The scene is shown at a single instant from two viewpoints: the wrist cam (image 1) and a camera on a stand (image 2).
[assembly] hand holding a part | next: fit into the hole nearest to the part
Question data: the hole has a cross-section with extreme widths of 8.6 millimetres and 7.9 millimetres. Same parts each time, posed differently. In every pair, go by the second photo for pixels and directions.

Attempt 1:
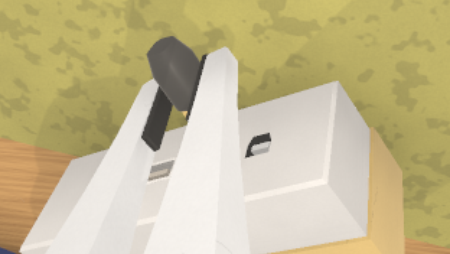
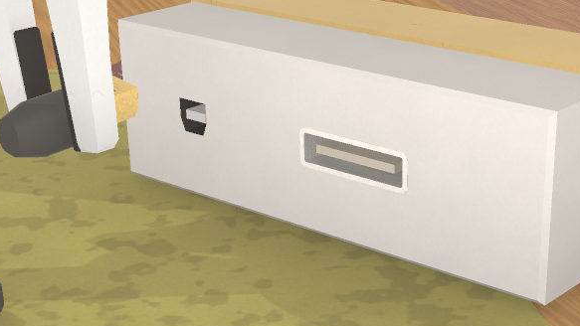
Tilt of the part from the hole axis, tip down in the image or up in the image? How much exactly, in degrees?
Up, 2 degrees

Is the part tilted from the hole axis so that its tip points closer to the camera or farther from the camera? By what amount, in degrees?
Closer, 3 degrees

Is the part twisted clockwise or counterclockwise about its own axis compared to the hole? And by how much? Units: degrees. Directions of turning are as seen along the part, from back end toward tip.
Clockwise, 8 degrees

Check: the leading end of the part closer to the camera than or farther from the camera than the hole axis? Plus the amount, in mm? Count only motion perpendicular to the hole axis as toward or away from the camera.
Closer, 3 mm

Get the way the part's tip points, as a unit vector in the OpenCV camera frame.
[0.67, -0.37, 0.65]

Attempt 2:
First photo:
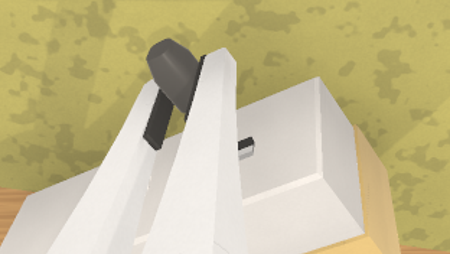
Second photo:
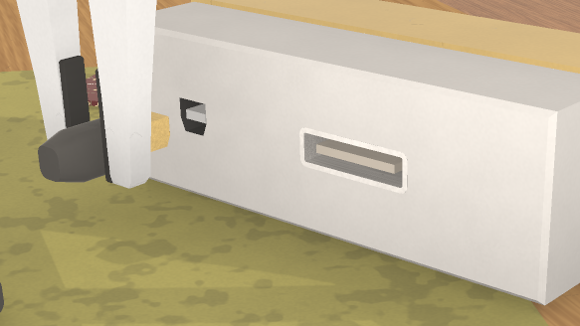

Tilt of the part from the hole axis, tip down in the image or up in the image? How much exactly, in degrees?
0 degrees

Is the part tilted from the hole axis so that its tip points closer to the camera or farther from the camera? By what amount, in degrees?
0 degrees

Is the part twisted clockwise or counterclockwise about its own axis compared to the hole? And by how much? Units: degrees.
0 degrees

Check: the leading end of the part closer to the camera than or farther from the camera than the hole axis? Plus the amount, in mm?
0 mm

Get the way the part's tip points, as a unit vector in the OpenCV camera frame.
[0.64, -0.32, 0.70]

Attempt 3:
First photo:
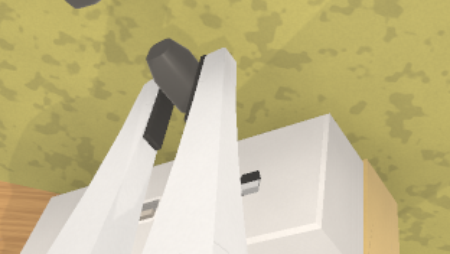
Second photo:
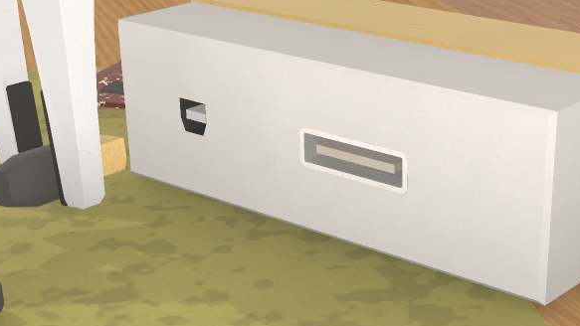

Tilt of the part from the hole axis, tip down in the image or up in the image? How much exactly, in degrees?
0 degrees

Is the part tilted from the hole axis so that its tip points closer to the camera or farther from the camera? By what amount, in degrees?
0 degrees

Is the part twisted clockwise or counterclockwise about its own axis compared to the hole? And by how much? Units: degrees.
Counterclockwise, 6 degrees

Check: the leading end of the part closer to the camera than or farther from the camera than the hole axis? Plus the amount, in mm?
Farther, 4 mm

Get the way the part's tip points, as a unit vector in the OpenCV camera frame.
[0.64, -0.32, 0.70]

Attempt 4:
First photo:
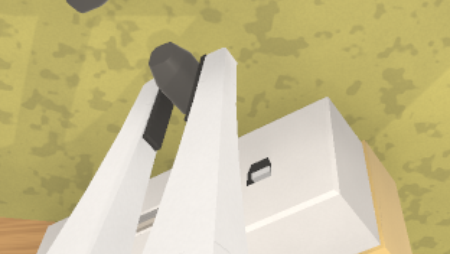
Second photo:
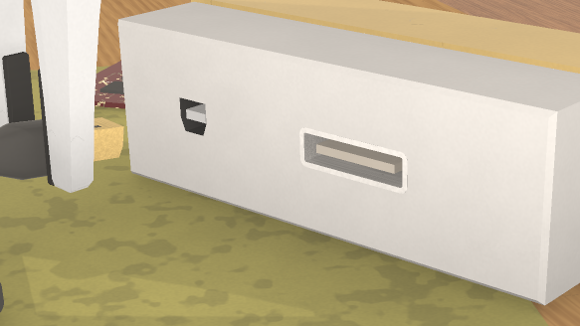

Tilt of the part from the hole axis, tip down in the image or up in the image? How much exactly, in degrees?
Down, 8 degrees

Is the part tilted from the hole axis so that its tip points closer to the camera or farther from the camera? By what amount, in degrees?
Closer, 1 degree

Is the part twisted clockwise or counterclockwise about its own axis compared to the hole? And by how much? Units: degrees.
Clockwise, 3 degrees

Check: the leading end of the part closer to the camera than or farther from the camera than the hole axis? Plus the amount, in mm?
Farther, 1 mm

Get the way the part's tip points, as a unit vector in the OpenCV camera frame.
[0.69, -0.19, 0.70]

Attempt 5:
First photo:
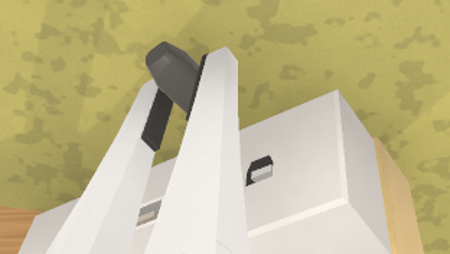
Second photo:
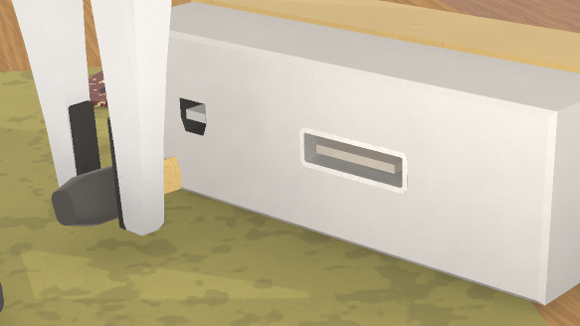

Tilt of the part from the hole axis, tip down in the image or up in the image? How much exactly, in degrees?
Down, 1 degree

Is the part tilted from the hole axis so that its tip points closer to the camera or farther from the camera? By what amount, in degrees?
Farther, 3 degrees

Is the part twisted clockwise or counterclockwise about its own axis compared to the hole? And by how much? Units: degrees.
Counterclockwise, 18 degrees

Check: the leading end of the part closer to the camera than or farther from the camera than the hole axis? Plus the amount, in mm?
0 mm

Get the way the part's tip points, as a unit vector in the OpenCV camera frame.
[0.61, -0.29, 0.74]

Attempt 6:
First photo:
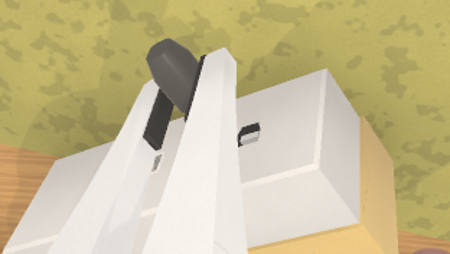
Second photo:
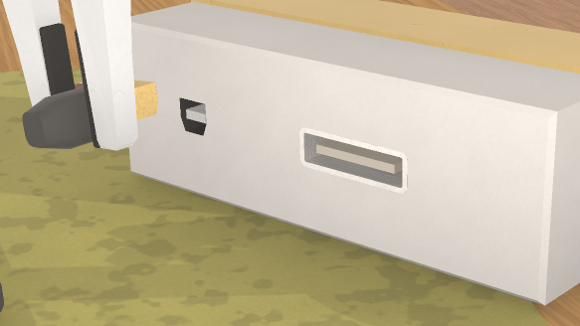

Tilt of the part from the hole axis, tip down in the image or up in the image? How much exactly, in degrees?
0 degrees

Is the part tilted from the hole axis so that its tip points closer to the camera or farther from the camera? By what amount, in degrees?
0 degrees

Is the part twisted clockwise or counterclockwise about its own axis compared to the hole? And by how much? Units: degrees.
Counterclockwise, 6 degrees

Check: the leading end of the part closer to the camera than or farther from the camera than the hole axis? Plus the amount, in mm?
Closer, 2 mm

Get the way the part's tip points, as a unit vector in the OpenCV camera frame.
[0.64, -0.32, 0.70]
